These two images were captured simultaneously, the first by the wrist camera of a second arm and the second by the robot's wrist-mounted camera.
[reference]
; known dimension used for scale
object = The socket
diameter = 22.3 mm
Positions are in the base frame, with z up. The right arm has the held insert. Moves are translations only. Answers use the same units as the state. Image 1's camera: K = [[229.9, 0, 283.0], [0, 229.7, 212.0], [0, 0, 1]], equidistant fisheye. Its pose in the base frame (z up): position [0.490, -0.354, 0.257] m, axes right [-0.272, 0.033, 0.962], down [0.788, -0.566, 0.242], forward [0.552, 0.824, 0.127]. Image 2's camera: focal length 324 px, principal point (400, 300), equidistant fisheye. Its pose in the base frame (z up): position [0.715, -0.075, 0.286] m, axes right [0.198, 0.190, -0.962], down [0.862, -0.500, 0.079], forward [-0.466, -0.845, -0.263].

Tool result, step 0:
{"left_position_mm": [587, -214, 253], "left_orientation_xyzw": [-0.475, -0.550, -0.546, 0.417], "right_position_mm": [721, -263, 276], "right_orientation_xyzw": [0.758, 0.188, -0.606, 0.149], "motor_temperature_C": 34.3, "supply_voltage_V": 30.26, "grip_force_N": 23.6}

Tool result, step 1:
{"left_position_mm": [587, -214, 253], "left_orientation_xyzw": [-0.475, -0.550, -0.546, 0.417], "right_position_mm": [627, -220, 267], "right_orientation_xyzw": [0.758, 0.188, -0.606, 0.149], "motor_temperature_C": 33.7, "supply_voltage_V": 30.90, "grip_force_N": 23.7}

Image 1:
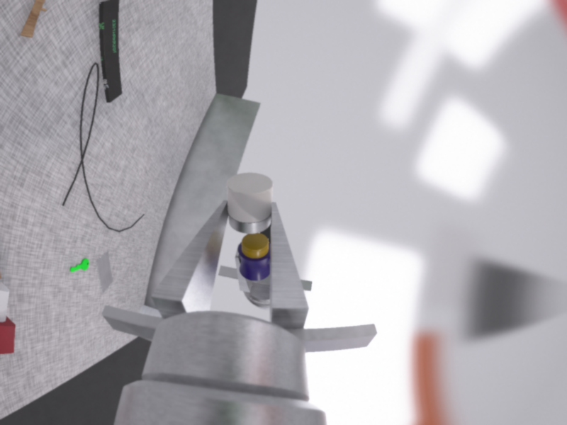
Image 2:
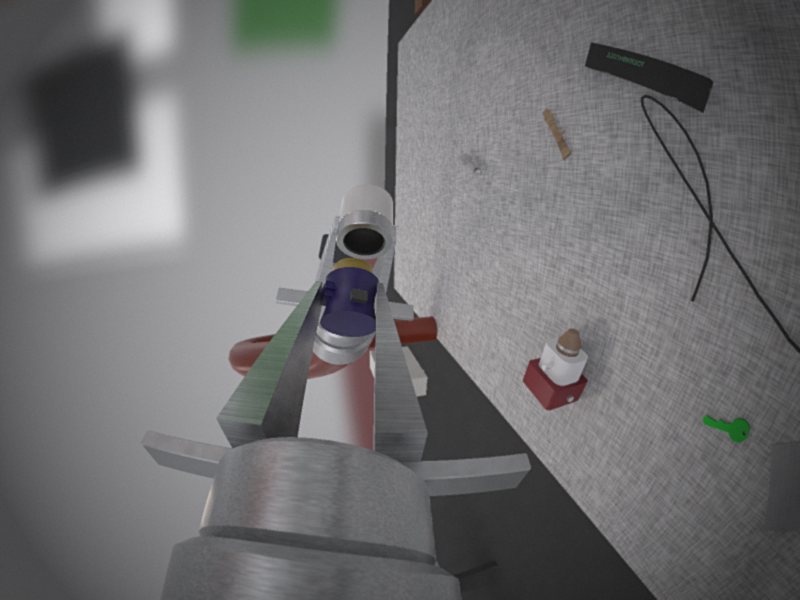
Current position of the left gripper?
[587, -214, 253]

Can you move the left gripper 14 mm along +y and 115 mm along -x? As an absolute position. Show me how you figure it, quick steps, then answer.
Now at [587, -214, 253]
Move by [-115, 14, 0]
x: 587 - 115 = 472
y: -214 + 14 = -200
z: 253 + 0 = 253
Final answer: [472, -200, 253]
